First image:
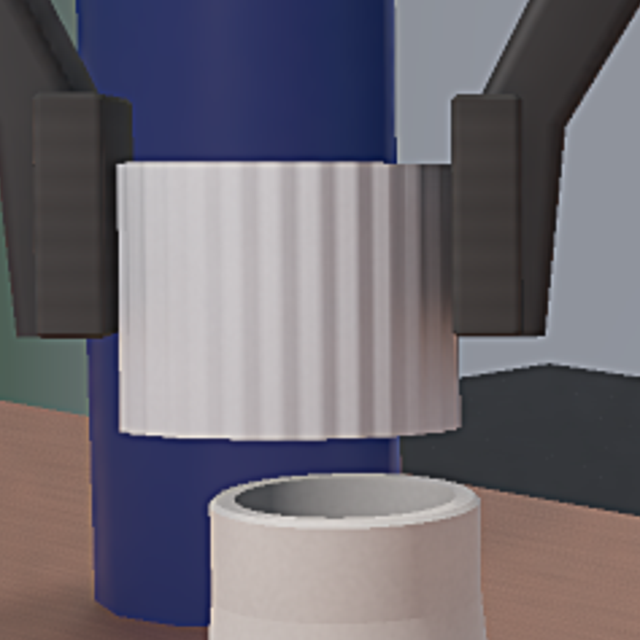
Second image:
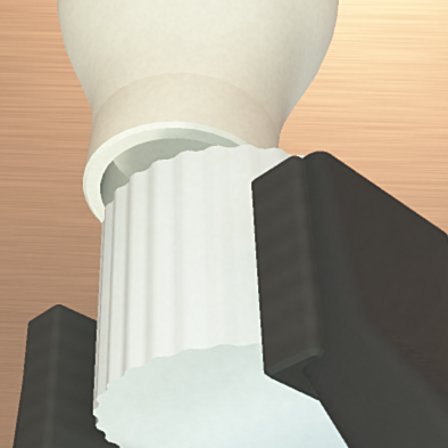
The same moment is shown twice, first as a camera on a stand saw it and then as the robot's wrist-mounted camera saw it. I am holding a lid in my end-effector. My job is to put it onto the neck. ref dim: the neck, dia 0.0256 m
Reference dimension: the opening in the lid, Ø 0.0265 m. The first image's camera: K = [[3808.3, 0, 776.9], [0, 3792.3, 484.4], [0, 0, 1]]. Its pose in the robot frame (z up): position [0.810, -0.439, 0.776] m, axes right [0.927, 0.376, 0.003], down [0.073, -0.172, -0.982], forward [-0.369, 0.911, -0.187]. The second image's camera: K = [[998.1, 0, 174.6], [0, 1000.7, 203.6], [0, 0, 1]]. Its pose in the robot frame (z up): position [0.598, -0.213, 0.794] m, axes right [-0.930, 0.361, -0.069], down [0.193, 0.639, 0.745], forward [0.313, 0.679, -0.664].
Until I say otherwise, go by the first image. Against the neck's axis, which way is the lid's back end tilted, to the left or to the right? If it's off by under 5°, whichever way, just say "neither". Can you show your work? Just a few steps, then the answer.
Leading end at (290, 428)
20 mm back along its center line: (288, 220)
If it were straight, that would be at (286, 221)
The difference has a component of 2.3 px to the right
At about 10.57 px/mm, that's 2.3 / 10.57 = 0.2 mm
Its back end leans asin(0.2 / 20) = 1° that way, so its leading end points to the left
So: neither

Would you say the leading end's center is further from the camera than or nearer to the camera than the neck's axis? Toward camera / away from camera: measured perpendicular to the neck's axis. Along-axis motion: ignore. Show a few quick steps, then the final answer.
The first image: leading end at (290, 428), neck at (345, 497)
The second image: leading end at (230, 229), neck at (179, 195)
Let g be the gap along the axis, d the offset away from the first image's camera, and s the offset to the right in the first image
s ≈ -5.1 mm
In the first image it looks 6.8 mm out along the axis: 0.98 g + 0.19 d = 6.8
In the second image it looks 6.8 mm across the axis (right is positive): 0.8 d - 0.6 s = 6.8
Solving: g = 6.0 mm, d = 4.7 mm
So: further

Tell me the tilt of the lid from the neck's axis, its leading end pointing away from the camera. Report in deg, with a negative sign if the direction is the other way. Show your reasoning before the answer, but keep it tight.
If it were straight, the lid would be seen about 80° from end-on
It's seen about 86° from end-on
Its back end leans 86 - 80 = 6° further from the camera, so its leading end points nearer to the camera
So: -6

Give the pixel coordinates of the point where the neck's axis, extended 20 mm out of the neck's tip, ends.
(341, 289)

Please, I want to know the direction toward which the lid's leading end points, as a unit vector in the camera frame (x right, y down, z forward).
[0.00, 1.00, 0.08]

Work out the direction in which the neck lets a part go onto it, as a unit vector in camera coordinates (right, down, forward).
[0.00, 0.98, 0.19]

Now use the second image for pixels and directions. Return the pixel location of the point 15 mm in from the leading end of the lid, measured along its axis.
(236, 333)

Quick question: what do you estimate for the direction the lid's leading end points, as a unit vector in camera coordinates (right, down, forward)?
[-0.01, -0.79, 0.61]

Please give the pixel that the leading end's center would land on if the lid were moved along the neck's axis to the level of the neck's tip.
(232, 193)

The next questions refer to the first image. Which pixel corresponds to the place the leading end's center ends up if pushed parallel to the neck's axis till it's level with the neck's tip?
(292, 488)

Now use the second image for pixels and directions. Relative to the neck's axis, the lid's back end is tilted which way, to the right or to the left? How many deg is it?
right, 4°

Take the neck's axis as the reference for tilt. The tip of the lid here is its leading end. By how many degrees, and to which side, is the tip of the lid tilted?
4° to the left
